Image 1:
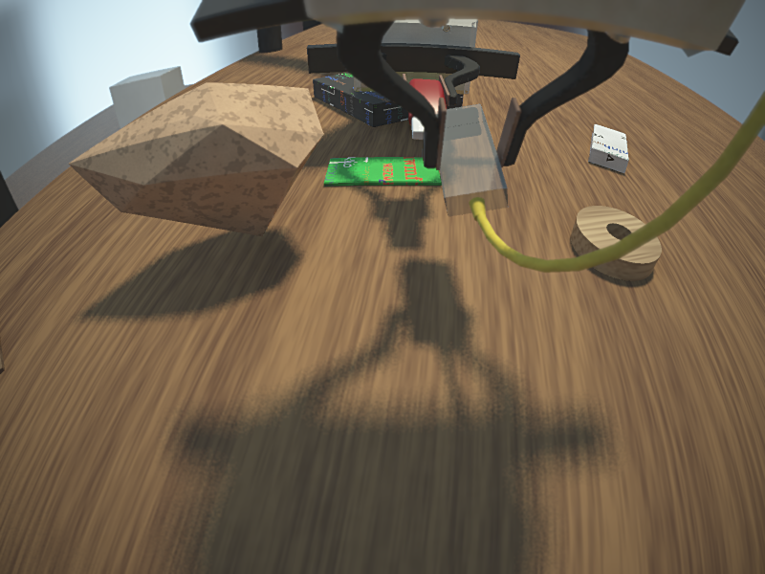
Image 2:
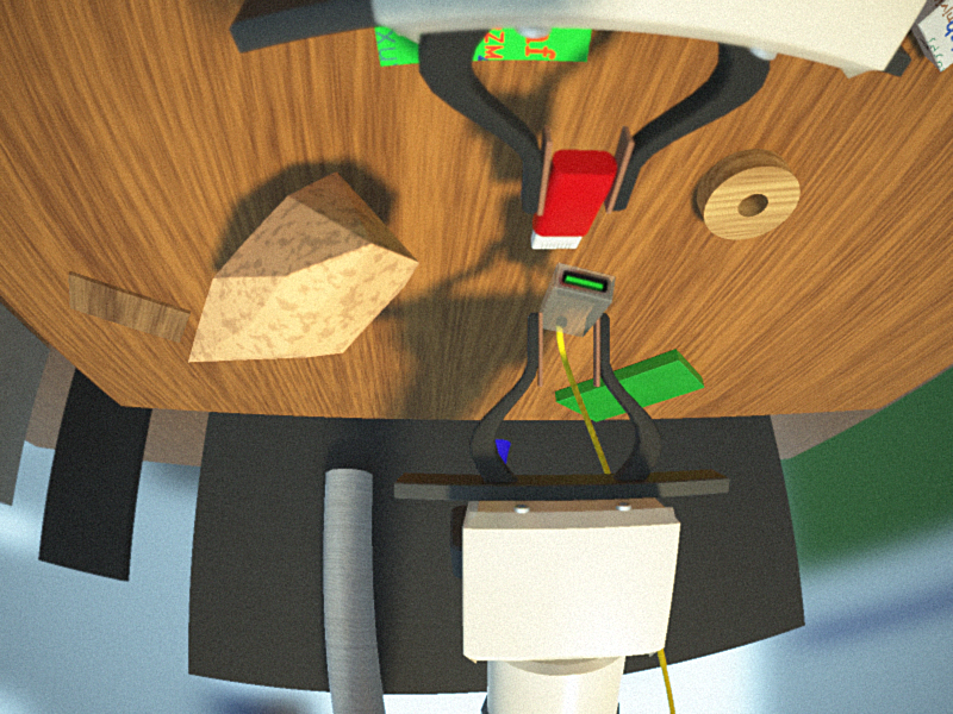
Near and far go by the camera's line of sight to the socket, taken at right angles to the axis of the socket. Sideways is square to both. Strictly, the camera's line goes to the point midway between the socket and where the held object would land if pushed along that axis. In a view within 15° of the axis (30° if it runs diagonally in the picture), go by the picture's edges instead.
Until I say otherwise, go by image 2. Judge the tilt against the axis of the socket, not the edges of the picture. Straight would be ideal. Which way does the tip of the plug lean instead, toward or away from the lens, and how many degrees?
Toward the lens, 2°
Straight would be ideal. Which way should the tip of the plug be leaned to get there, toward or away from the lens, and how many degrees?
Away from the lens, 2°
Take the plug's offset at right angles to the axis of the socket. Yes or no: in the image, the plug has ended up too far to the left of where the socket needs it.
Yes
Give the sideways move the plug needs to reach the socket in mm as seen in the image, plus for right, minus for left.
+13.5 mm
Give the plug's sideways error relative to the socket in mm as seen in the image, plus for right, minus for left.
-13.5 mm
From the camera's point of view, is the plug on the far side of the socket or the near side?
The far side
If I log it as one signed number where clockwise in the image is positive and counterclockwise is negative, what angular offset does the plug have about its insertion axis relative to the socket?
-16°
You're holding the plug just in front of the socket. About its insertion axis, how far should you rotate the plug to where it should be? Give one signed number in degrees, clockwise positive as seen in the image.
+16°
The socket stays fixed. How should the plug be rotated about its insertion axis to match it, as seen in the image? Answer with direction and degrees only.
clockwise 16 degrees
